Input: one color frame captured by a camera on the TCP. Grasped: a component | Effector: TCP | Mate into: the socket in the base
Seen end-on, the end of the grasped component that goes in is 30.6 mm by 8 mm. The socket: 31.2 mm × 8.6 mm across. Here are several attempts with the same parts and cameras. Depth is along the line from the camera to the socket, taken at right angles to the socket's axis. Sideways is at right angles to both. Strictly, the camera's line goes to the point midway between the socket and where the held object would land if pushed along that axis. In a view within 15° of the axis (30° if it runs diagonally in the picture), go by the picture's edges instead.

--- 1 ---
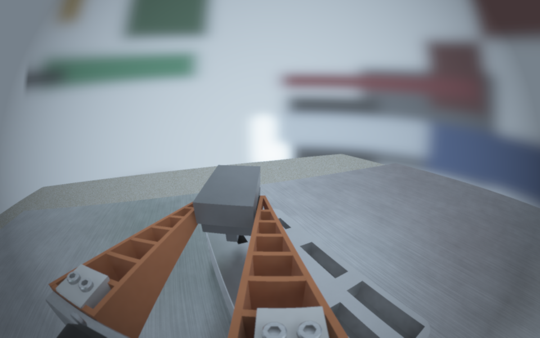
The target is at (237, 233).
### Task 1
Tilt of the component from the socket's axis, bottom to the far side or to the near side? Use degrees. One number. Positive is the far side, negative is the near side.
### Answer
+9

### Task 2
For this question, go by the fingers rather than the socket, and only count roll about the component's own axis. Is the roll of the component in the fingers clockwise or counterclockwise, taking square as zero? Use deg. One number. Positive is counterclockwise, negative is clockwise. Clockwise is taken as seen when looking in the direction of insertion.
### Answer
0

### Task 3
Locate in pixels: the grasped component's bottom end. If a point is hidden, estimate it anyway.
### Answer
(235, 229)

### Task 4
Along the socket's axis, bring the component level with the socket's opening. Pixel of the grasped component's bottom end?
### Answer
(236, 243)

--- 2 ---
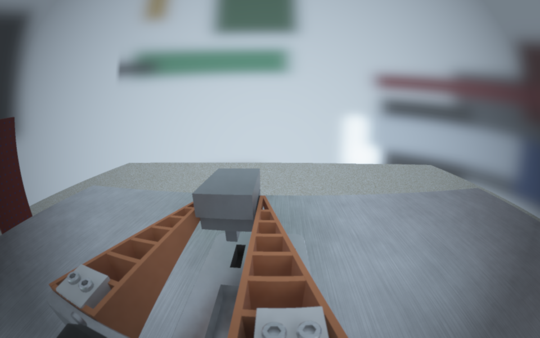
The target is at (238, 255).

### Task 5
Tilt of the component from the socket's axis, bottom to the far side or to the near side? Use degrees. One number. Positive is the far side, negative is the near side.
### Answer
0

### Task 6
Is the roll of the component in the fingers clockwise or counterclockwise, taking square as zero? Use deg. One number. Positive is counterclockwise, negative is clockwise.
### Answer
0

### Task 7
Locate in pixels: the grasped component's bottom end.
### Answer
(235, 230)

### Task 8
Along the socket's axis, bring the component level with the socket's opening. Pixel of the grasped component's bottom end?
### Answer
(238, 255)

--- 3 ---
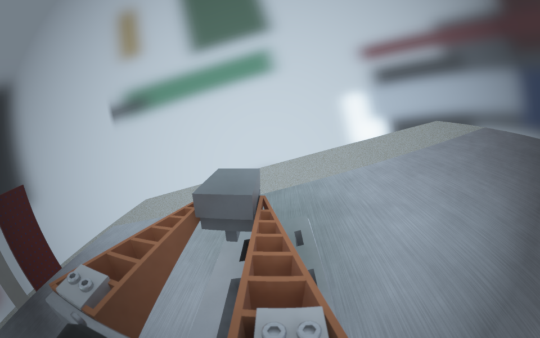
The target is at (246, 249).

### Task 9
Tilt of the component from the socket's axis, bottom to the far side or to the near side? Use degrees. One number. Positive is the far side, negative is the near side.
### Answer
+6

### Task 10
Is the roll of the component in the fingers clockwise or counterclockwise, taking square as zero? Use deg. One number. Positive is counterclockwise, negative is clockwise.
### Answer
0

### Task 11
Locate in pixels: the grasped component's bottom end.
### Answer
(235, 230)

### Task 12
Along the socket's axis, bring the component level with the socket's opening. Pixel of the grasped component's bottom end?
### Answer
(245, 254)

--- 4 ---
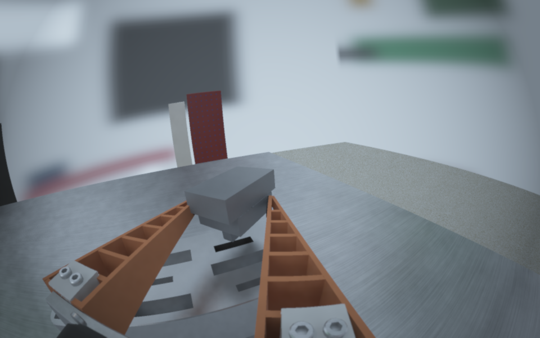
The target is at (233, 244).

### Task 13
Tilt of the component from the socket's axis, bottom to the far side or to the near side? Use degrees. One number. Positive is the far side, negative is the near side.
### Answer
0

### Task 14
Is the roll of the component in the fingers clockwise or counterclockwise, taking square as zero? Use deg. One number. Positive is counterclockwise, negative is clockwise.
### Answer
-26

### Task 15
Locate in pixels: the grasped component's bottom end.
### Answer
(240, 230)

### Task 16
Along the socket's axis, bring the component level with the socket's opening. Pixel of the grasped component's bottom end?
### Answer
(242, 241)

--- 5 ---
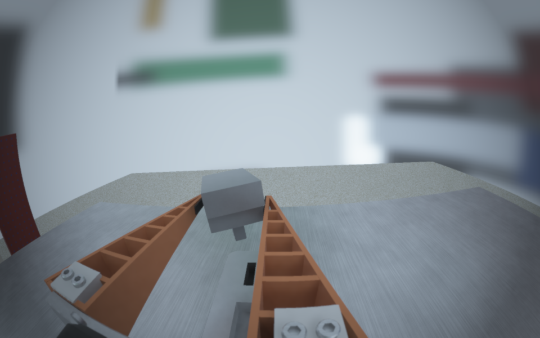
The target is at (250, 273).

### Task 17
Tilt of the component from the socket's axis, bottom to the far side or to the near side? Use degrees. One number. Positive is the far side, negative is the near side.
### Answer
-4

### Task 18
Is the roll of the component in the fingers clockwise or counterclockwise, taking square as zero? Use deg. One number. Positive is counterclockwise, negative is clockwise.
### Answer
+20

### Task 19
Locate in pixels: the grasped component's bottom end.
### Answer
(237, 231)

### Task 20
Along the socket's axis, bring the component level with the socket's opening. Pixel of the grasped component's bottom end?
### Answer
(245, 277)

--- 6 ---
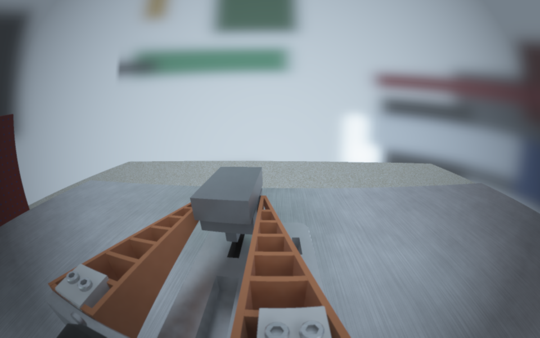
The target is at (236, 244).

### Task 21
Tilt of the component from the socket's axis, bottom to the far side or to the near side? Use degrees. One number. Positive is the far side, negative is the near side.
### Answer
+4

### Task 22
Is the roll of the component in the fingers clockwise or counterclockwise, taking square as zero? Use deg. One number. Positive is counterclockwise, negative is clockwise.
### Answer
-4

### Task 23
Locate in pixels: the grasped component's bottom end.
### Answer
(236, 230)

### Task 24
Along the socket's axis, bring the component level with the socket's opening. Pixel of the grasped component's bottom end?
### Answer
(237, 237)

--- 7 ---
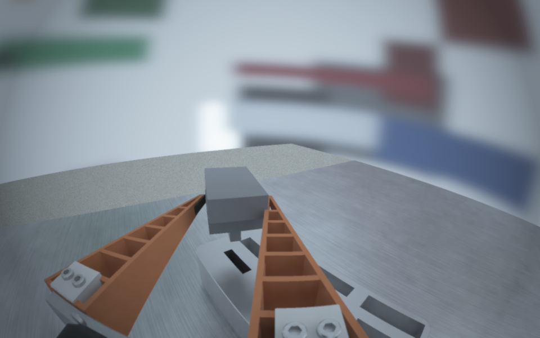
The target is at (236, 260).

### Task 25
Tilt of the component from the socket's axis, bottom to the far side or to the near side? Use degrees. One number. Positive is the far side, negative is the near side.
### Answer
0

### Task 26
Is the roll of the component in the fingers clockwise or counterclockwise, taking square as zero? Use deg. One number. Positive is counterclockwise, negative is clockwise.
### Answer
+21

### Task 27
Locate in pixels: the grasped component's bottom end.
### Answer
(232, 230)

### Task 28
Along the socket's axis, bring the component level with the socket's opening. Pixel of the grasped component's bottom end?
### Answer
(233, 256)

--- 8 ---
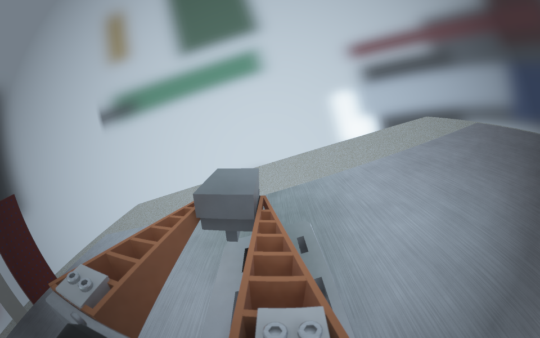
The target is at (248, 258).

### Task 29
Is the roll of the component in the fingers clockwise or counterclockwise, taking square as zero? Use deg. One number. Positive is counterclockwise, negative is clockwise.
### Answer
+2

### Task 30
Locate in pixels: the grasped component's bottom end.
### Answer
(235, 230)

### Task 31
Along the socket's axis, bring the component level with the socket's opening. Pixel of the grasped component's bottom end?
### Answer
(247, 256)
